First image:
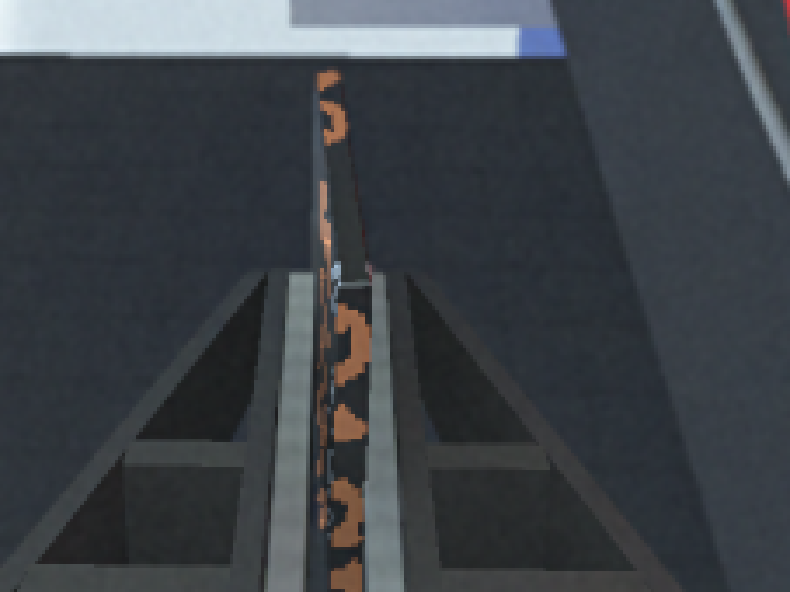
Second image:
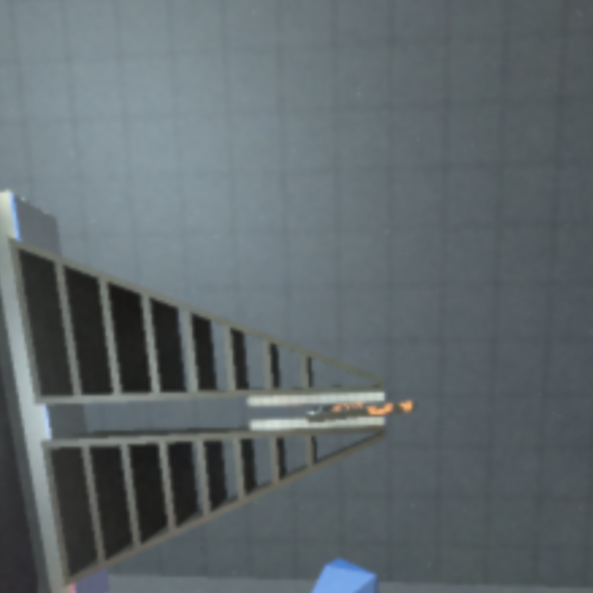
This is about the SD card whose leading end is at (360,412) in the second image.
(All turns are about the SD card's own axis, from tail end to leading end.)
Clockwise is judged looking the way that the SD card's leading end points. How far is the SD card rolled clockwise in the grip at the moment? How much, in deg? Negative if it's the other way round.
5
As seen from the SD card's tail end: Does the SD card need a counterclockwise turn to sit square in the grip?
yes
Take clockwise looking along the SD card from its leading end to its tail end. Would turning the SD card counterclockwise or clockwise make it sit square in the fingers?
clockwise
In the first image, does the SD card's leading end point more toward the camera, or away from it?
toward
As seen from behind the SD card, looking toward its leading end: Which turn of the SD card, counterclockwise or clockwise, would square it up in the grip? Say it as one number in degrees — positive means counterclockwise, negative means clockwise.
5
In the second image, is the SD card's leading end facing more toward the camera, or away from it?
toward
